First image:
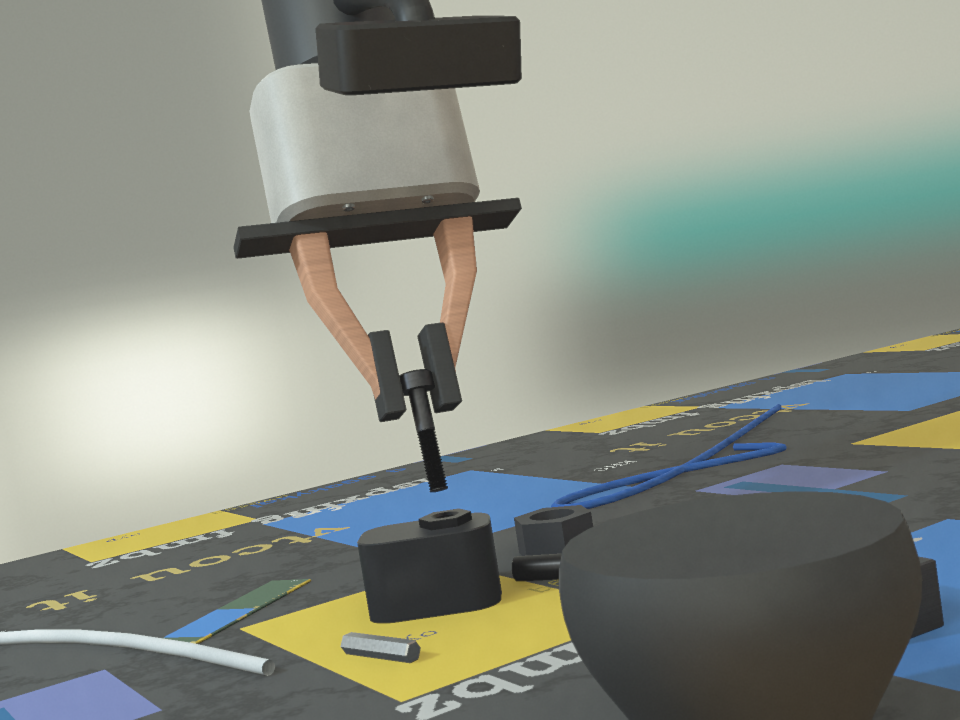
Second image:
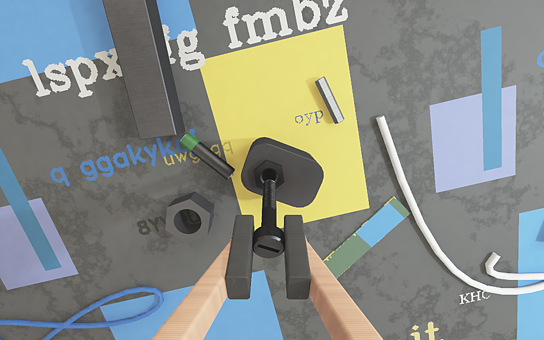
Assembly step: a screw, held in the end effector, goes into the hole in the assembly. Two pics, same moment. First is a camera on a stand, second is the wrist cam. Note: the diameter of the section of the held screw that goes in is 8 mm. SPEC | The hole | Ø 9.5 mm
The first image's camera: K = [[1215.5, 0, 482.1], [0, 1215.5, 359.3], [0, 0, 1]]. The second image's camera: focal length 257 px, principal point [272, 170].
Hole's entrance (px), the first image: [444, 514]
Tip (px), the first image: [439, 490]
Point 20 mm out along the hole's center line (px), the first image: [436, 466]
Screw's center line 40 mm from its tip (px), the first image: [418, 396]
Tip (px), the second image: [269, 184]
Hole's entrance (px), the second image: [269, 176]
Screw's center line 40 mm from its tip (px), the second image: [268, 232]
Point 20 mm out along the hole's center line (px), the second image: [269, 186]
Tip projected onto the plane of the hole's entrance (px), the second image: [269, 179]
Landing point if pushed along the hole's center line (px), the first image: [442, 514]
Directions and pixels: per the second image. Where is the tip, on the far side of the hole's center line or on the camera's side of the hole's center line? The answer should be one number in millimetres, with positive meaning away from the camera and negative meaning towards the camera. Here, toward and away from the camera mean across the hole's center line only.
2.1
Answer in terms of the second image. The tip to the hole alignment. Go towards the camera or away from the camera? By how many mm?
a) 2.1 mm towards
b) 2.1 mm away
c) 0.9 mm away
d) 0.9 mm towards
a
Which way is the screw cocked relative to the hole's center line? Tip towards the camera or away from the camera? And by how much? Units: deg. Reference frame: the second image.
Towards, 17.9 degrees
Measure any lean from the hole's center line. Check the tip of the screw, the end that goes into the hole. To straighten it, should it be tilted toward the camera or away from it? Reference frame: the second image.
Away from it
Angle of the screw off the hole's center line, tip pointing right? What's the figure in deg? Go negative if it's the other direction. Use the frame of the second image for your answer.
2.6
